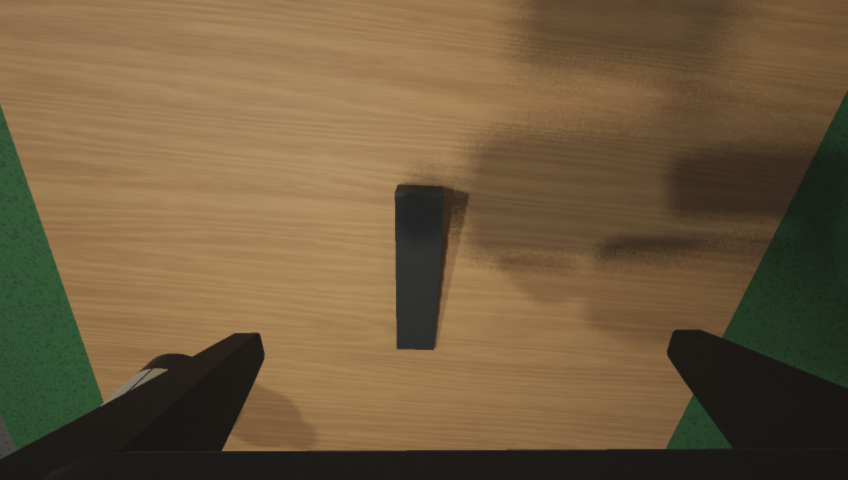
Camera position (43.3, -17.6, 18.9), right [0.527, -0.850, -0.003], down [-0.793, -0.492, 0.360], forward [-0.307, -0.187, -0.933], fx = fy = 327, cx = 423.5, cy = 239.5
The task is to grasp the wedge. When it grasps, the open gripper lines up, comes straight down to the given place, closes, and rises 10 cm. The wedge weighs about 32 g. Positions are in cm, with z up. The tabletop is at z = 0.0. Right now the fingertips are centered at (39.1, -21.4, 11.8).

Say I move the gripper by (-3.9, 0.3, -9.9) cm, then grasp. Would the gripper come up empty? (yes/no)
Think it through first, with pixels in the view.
Open fingertips: (311, 277) and (496, 276)
Their height above the table: 2.0 cm
Way in: clear.
Between the pads: nothing. They close 0.6 cm short of it.
Answer: yes

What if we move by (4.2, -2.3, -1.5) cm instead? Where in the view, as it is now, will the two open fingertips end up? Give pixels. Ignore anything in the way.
(420, 240) and (805, 236)

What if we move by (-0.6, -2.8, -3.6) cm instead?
(368, 324) and (644, 322)

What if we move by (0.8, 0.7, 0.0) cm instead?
(247, 310) and (672, 307)

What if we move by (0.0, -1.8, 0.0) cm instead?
(323, 372) and (715, 369)

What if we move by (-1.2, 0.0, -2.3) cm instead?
(280, 324) and (594, 321)

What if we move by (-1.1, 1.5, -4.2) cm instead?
(265, 276) and (544, 273)

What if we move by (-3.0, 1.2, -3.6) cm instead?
(248, 324) and (524, 322)
